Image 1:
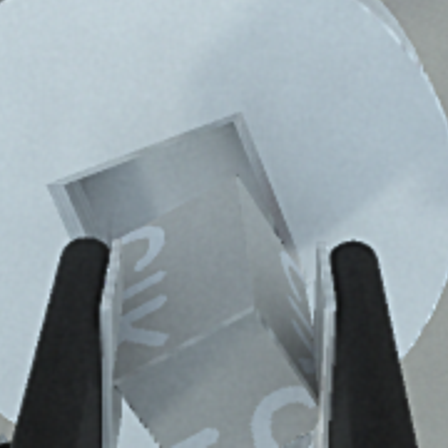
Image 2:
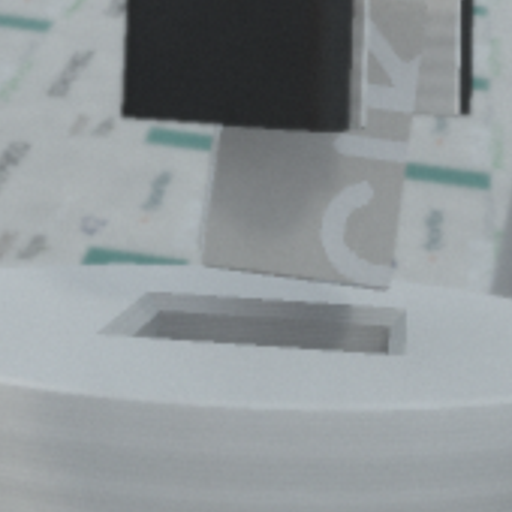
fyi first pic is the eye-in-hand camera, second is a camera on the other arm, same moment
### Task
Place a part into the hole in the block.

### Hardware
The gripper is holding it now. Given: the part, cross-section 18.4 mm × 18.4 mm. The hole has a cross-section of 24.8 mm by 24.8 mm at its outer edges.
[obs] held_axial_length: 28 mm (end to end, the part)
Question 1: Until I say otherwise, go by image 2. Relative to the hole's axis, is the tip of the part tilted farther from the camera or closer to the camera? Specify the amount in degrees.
0°

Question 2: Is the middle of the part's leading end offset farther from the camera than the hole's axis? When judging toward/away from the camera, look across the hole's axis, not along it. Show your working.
Image 2: tip at [288, 266], hole at [264, 320]
Image 1: tip at [210, 256], hole at [181, 236]
Let g be the gap along the axis, d the offset away from image 2's camera, and s the offset to the right in image 2
s ≈ 2.1 mm
In image 2 it looks 5.4 mm out along the axis: 0.99 g + 0.16 d = 5.4
In image 1 it looks 4.0 mm across the axis (right is positive): 0.9 d + 0.44 s = 4.0
Solving: g = 4.9 mm, d = 3.4 mm
So: yes

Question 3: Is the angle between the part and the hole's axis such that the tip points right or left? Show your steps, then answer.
Tip at [288, 266]
10 mm back along its center line: [301, 167]
If it were straight, that would be at [293, 166]
The difference has a component of 8.5 px right
At about 9.73 px/mm, that's 8.5 / 9.73 = 0.9 mm
Its rear end leans asin(0.9 / 10) = 5° that way, so its tip points left
So: left

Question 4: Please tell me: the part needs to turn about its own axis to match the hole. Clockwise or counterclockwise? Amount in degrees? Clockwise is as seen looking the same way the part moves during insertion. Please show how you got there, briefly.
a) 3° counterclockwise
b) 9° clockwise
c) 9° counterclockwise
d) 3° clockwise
Across its tip, its midline runs from [202, 254] to [372, 277]
Matched to the hole, that would run from [203, 252] to [373, 279]
So it's rolled about 9° counterclockwise
So: b

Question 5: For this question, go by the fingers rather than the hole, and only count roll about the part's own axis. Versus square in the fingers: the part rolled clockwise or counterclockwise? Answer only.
counterclockwise

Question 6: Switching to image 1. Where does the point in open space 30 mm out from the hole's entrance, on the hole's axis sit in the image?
[180, 366]

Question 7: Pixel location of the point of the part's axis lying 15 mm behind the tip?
[216, 328]

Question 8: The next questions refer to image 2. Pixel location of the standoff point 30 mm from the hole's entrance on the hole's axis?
[281, 17]

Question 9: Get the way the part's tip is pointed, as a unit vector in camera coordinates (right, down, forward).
[-0.14, 0.98, -0.13]

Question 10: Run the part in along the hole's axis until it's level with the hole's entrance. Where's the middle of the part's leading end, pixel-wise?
[285, 316]

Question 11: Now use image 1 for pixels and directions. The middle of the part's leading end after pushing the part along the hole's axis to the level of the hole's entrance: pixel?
[209, 238]
